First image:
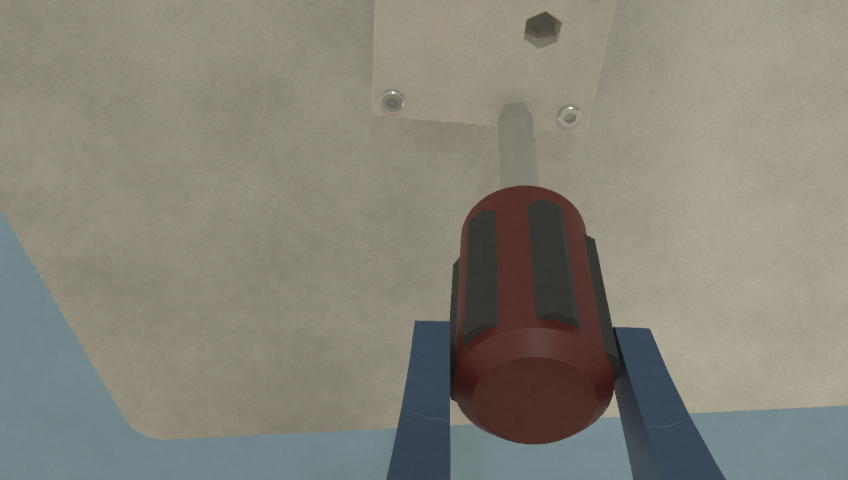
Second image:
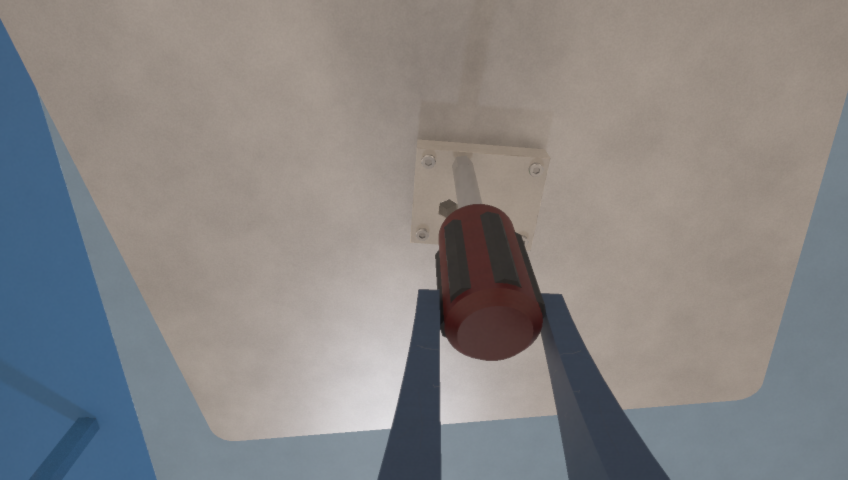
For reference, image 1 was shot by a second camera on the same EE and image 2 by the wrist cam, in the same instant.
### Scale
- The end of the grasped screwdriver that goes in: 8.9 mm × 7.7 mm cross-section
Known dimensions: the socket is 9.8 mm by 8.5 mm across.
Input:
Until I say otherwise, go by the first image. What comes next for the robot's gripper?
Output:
Tilt the grasped screwdriver's tail end 4.8° further from the camera, pivoting on its tip. Twist it 17.8° anticlockwise, as seen from its tail end. Move the grasped screwdriver 10 mm to the right and 21 mm nearer to the camera. Then push it straight in.
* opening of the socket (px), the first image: x=542, y=31
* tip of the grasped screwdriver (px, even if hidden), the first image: x=514, y=115
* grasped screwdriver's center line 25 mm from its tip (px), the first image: x=517, y=161
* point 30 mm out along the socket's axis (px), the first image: x=553, y=89
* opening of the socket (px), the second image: x=448, y=209
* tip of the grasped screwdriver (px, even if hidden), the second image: x=462, y=164
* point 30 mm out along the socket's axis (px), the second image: x=450, y=241
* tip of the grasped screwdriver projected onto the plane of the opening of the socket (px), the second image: x=461, y=162
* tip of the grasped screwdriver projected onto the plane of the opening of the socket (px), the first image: x=514, y=111
